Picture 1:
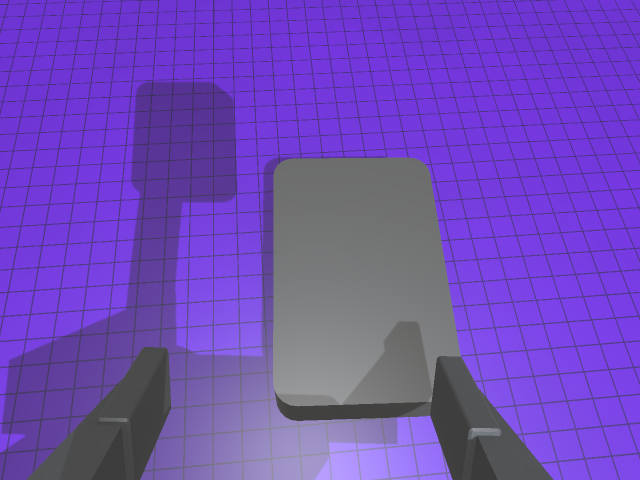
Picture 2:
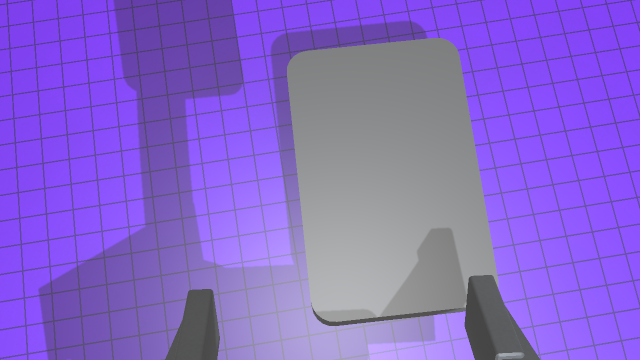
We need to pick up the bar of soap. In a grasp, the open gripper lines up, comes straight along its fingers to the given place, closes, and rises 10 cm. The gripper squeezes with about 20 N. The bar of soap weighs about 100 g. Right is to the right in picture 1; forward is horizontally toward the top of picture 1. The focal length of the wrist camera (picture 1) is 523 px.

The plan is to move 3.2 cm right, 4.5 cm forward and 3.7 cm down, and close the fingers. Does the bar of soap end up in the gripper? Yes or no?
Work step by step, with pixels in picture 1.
Open fingertips: (298, 278) and (485, 284)
Their height above the table: 0.7 cm
Way in: a finger hits the bar of soap at (291, 346).
Answer: No
